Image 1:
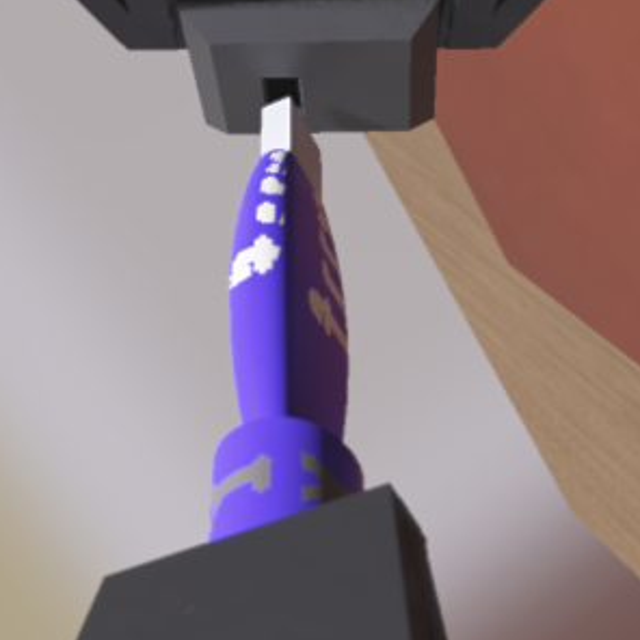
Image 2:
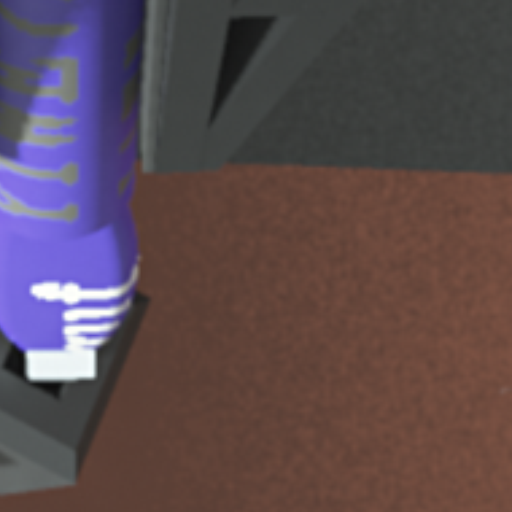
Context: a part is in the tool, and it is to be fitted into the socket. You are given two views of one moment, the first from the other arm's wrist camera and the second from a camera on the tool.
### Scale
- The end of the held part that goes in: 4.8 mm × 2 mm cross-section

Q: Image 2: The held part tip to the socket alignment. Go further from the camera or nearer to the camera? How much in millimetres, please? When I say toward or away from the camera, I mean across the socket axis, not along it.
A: Nearer, 1 mm

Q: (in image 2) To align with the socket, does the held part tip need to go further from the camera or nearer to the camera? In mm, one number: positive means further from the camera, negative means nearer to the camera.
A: -1

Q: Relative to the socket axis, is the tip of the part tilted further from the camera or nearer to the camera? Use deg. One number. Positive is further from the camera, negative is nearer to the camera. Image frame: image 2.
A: +22

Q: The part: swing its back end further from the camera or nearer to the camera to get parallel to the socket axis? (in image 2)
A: Further

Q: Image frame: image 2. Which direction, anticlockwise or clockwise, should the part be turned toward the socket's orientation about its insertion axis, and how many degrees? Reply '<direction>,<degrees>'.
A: clockwise,23

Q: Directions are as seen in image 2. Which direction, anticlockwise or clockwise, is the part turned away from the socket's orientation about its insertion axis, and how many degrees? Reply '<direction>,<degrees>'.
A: anticlockwise,23

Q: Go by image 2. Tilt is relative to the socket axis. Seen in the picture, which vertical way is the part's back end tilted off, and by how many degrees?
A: Up, 19°

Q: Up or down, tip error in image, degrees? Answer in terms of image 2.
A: Down 19°
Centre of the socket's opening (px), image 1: (283,97)
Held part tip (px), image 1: (292,128)
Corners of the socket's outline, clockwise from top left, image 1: (263,79), (298,78), (302,114), (269,115)
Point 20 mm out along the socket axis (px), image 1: (283,384)
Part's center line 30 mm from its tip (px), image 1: (289,449)
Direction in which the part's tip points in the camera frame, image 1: [-0.02, -0.71, 0.71]
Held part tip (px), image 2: (61,366)
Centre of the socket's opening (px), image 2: (37,369)
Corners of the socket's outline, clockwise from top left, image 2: (15,340), (70,371), (59,398), (3,367)
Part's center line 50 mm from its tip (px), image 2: (53,30)
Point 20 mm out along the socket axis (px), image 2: (165,335)
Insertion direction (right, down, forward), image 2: [-0.44, 0.00, 0.90]
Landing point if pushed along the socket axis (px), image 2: (50,369)
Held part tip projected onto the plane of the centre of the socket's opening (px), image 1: (292,104)

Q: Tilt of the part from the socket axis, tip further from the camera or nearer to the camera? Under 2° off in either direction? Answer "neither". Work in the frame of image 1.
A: Further
